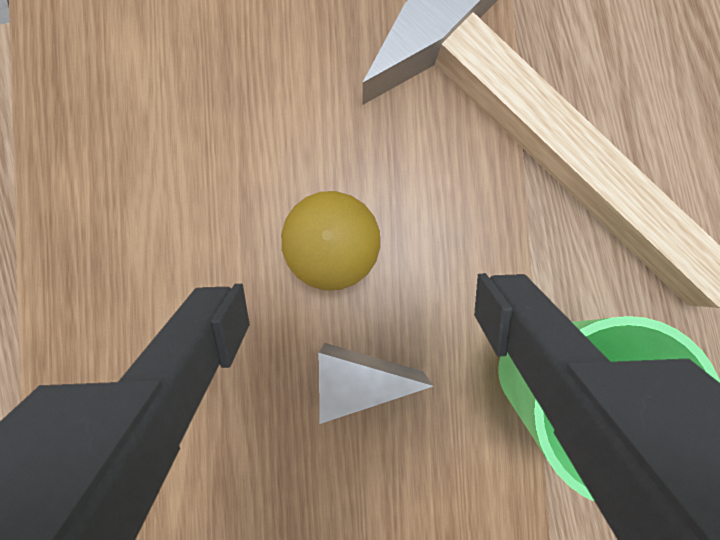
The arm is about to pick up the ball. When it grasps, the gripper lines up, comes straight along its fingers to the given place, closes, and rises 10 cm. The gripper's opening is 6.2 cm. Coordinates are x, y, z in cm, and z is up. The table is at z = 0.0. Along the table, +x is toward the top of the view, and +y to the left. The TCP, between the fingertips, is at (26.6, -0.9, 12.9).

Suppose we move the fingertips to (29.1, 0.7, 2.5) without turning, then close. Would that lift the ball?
Yes.
